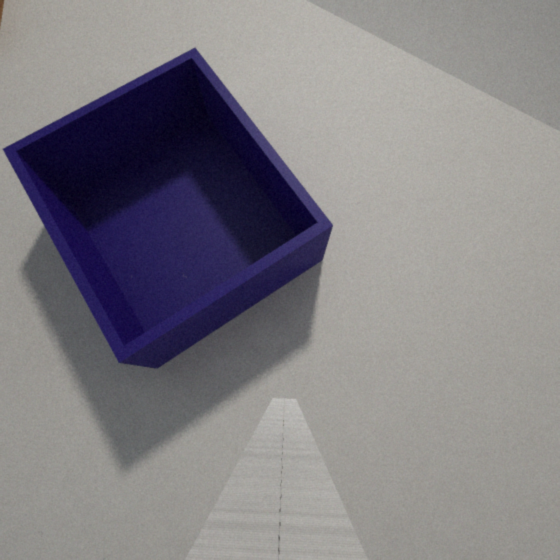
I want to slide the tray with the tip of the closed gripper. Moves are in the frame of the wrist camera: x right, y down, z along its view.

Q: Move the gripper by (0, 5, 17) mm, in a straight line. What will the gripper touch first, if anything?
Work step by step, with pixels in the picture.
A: Path of the gripper's tip: (283, 413) to (283, 410)
Height above the table: 33 mm to 15 mm
Nothing is in the way.
Answer: Nothing

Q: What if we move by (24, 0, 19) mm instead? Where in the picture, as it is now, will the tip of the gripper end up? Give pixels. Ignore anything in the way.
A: (346, 395)
